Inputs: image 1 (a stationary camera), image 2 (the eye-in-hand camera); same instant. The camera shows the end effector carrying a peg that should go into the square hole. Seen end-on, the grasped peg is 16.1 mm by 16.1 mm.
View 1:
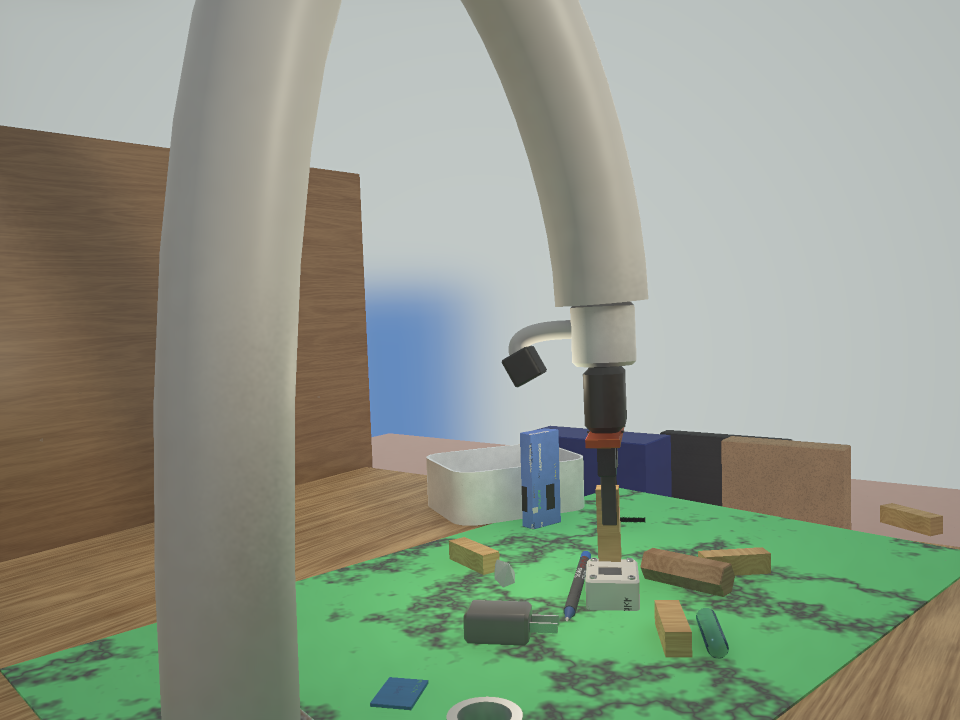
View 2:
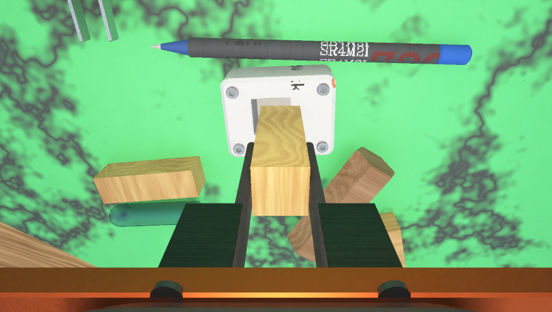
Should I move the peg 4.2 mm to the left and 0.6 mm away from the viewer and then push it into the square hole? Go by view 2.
Not yet. Twist the peg 3° anticlockwise, as seen from its rear end. Then make that move, and guide it straight in.
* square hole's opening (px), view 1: (610, 570)
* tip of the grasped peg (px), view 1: (610, 558)
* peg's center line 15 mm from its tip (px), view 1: (609, 538)
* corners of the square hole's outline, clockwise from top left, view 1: (598, 566), (621, 567), (621, 574), (598, 574)
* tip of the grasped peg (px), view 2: (280, 123)
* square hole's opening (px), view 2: (271, 117)
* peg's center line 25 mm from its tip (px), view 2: (280, 149)
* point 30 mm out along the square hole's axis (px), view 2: (266, 147)
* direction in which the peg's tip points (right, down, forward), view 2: [0.00, -0.46, 0.89]
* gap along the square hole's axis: 7.7 mm
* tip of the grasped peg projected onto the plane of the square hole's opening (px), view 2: (280, 117)
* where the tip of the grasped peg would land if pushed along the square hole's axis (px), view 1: (610, 568)
